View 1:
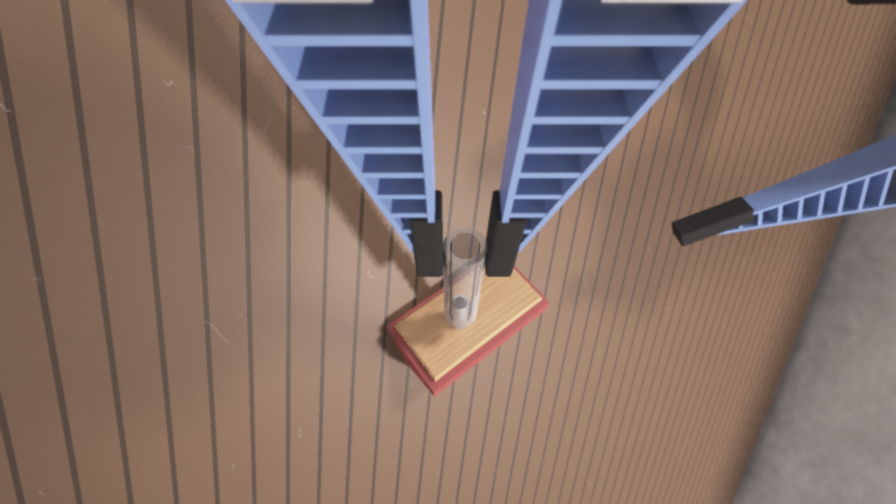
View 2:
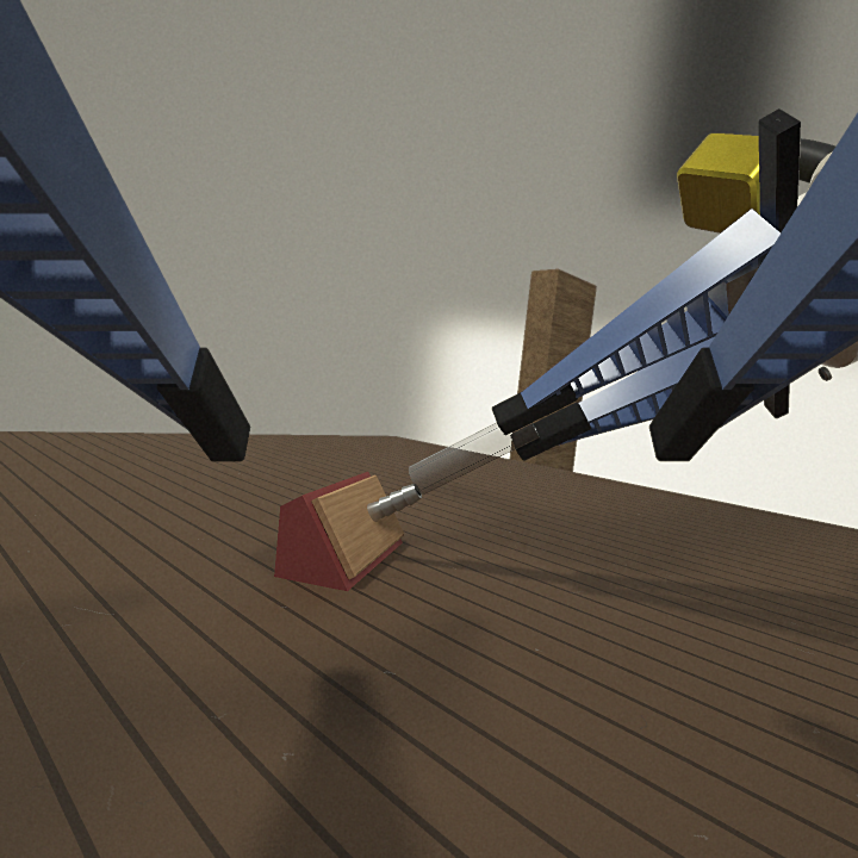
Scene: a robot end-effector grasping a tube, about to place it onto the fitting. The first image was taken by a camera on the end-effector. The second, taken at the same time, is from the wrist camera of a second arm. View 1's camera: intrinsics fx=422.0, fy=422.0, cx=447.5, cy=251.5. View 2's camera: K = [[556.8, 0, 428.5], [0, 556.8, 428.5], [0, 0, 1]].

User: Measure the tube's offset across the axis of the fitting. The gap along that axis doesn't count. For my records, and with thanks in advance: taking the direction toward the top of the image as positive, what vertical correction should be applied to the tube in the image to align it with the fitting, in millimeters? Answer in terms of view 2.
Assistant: -4 mm
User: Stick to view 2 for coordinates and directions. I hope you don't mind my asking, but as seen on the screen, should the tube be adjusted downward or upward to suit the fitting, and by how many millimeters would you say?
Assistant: Downward, 4 mm
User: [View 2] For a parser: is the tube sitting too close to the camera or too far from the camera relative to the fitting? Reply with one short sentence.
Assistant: It is too far from the camera.
